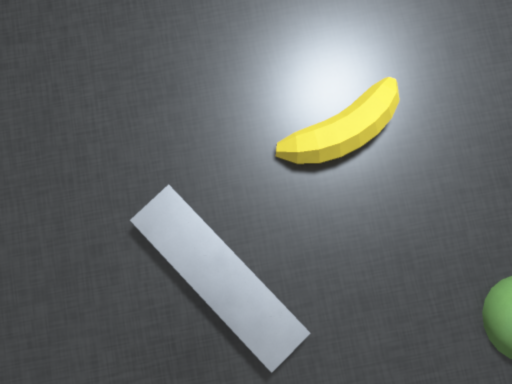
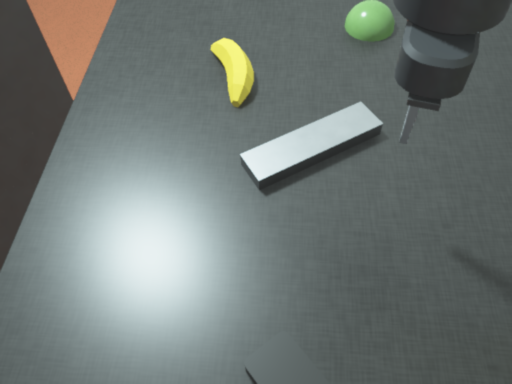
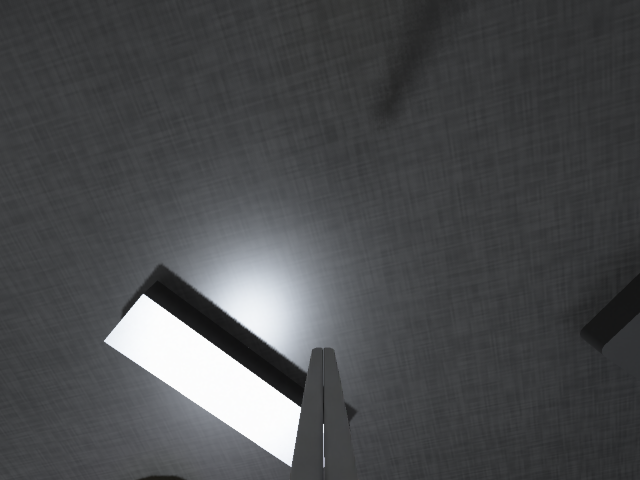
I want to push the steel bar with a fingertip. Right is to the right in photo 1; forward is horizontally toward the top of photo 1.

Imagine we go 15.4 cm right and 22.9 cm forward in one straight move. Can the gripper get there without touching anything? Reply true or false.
true
